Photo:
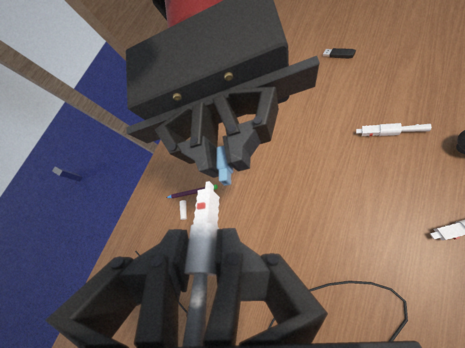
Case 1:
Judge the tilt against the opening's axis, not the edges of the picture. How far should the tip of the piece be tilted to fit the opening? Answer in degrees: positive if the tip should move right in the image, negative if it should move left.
-3°
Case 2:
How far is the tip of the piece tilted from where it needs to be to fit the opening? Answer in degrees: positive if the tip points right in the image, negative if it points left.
+3°
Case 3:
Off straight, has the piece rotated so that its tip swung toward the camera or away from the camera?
Away from the camera
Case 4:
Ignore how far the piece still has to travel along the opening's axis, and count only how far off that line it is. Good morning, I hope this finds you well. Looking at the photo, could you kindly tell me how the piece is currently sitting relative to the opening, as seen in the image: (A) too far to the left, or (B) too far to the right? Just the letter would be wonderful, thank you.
A
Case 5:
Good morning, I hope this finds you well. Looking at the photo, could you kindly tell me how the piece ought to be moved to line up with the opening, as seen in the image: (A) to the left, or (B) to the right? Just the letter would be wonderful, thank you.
B
